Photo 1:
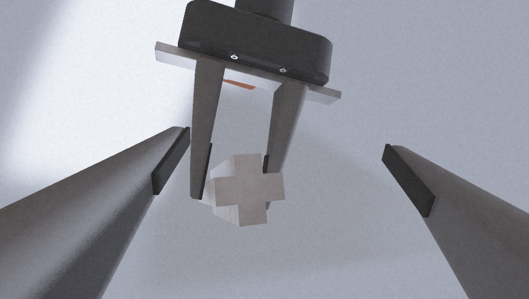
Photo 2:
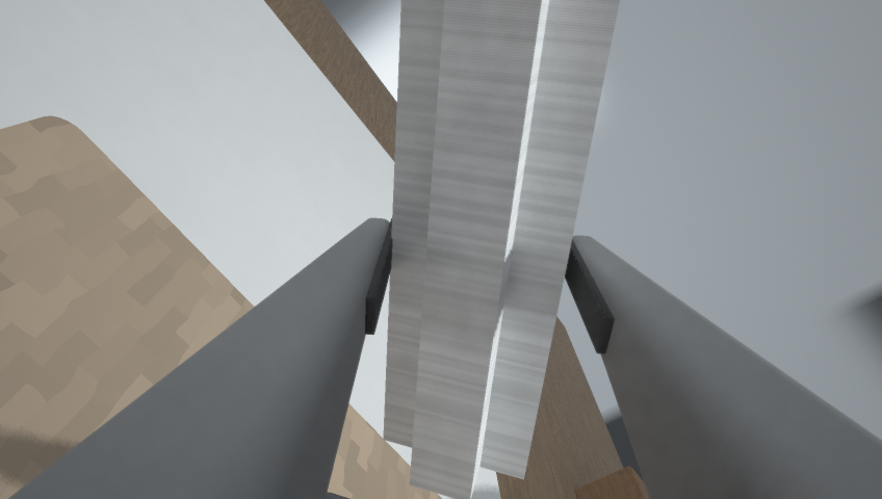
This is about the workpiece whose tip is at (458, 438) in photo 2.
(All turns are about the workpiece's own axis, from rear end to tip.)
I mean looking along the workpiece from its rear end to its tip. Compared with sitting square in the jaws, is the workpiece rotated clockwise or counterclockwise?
clockwise
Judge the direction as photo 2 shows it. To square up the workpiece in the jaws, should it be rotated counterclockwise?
yes
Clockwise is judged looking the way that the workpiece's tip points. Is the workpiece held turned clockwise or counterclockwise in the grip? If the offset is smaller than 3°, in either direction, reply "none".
clockwise
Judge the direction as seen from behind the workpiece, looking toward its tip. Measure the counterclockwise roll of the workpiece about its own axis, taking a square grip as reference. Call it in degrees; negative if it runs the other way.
-14.6
